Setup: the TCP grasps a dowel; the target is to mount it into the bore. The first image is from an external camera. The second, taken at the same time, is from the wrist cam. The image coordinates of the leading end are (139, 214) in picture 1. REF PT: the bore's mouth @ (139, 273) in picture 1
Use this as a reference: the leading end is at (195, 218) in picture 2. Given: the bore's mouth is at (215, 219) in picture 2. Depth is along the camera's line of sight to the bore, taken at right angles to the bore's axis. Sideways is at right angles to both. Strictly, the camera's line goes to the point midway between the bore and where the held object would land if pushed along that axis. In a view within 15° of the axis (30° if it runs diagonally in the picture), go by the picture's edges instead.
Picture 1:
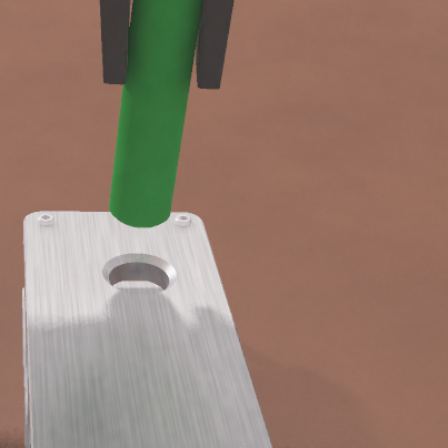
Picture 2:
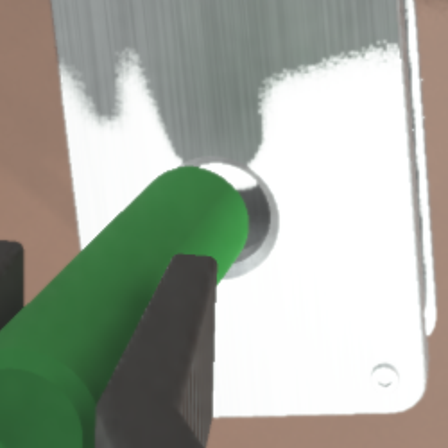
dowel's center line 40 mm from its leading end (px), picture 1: (161, 45)
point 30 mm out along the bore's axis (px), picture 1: (149, 159)
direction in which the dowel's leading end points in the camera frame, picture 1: [-0.12, 0.84, 0.53]
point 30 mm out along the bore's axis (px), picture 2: (162, 308)
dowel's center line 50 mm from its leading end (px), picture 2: (45, 398)
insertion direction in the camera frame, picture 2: [0.09, -0.21, 0.97]
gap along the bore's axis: 20 mm
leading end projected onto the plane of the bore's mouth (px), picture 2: (227, 166)
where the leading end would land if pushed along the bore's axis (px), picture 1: (132, 290)
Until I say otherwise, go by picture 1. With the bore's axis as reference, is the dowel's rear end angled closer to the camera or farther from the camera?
closer
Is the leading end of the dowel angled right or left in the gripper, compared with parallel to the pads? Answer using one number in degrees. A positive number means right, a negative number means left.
-4
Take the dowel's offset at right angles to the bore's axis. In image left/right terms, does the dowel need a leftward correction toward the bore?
No
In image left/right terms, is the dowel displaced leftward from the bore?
Yes
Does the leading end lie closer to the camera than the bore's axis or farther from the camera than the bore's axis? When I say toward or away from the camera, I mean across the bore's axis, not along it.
closer
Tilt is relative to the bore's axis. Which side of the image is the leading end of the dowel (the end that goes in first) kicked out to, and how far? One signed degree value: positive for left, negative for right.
3°
